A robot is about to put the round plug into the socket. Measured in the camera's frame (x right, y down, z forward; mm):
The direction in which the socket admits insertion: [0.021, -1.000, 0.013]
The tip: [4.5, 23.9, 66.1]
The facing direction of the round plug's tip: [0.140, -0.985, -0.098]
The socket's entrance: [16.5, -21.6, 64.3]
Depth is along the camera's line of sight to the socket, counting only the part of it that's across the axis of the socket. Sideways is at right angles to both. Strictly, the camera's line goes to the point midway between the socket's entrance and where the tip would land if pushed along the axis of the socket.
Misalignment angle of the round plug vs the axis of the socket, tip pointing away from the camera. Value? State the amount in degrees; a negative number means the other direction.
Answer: -5
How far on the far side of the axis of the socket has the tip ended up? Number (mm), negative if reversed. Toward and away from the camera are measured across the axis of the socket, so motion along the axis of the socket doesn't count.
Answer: 0.6
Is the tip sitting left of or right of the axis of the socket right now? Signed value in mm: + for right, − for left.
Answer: -11.2
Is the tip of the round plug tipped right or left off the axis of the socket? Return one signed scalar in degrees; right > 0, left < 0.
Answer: 8
